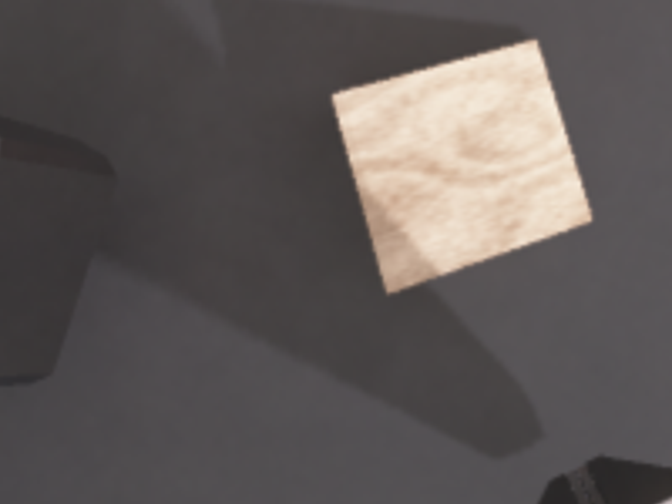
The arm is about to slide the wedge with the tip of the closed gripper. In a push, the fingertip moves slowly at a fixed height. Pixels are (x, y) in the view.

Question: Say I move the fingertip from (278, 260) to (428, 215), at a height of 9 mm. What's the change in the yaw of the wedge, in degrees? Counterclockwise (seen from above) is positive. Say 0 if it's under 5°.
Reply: 18
